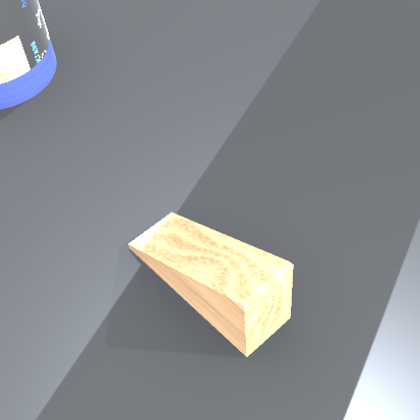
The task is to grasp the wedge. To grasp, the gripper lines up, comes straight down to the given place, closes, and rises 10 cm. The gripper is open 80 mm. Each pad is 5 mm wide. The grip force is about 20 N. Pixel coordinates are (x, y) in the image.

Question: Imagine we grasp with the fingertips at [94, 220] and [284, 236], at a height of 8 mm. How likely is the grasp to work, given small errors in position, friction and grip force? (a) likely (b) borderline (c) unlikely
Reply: c
